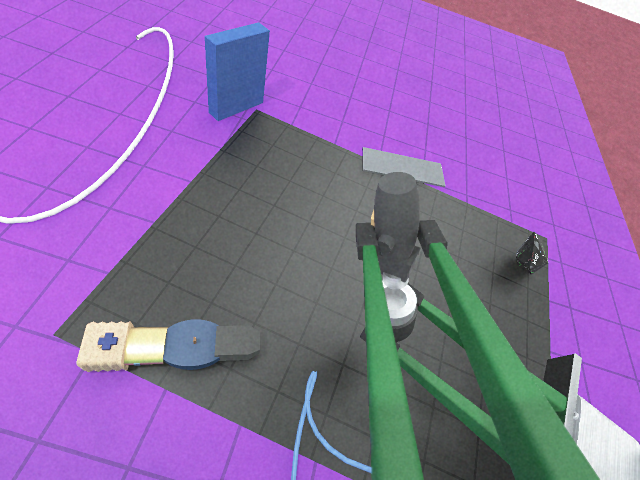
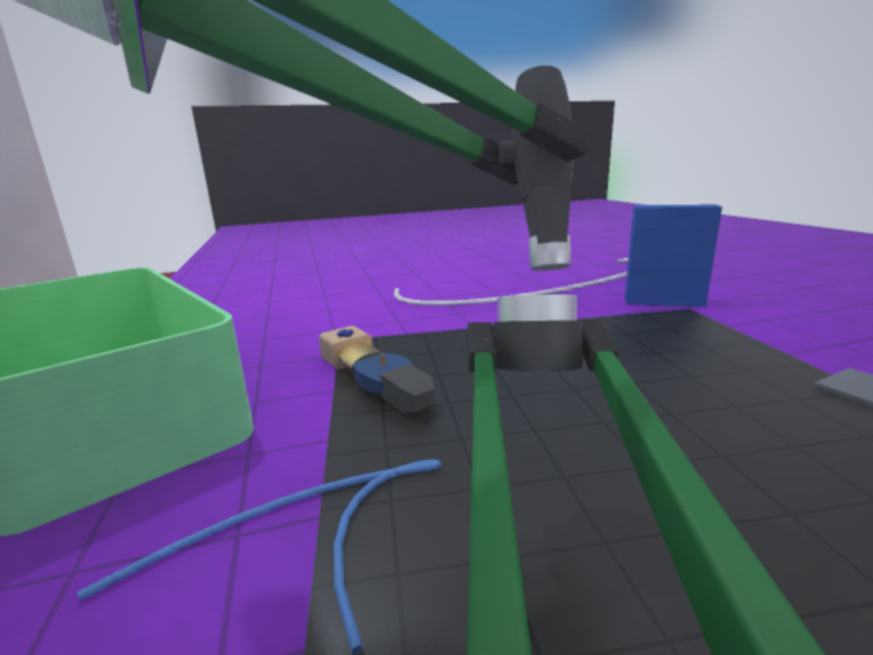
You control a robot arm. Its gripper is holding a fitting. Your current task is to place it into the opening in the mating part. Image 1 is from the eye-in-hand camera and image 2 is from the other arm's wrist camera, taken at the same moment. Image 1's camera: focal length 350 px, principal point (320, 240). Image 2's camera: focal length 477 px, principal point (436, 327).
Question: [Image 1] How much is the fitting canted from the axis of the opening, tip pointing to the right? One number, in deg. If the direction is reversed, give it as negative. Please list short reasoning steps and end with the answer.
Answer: Tip at (395, 279)
50 mm back along its center line: (396, 212)
If it were straight, that would be at (404, 212)
The difference has a component of 7.7 px to the left
At about 2.25 px/mm, that's 7.7 / 2.25 = 3.4 mm
Its tail end leans asin(3.4 / 50) = 4° that way, so its tip points to the right
So: 4

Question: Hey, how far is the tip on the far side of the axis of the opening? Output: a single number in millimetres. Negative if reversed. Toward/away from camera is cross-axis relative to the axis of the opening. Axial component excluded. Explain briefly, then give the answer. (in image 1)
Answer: Image 1: tip at (395, 279), opening at (392, 297)
Image 2: tip at (550, 267), opening at (536, 296)
Let g be the gap along the axis, d the offset away from image 1's camera, and s the offset to the right in image 1
s ≈ 0.4 mm
In image 1 it looks 10.1 mm out along the axis: 0.58 g + 0.82 d = 10.1
In image 2 it looks 10.0 mm out along the axis: 1.0 g - 0.02 d + 0.04 s = 10.0
Solving: g = 10.1 mm, d = 5.2 mm
So: 5.2

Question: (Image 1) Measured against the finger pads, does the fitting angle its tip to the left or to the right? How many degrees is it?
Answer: 4 degrees right
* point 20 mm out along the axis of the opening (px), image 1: (395, 276)
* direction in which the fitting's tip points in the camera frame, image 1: [0.14, 0.69, 0.71]
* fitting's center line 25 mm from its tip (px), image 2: (546, 195)
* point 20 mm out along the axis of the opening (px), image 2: (535, 238)
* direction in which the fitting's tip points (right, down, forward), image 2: [0.05, 1.00, -0.05]
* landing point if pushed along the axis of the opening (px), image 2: (550, 296)
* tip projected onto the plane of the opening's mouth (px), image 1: (394, 290)

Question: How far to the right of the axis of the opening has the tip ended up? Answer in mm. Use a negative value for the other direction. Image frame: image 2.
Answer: 4.8

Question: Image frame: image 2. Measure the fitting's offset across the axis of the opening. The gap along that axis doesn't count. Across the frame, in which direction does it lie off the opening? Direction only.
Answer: right
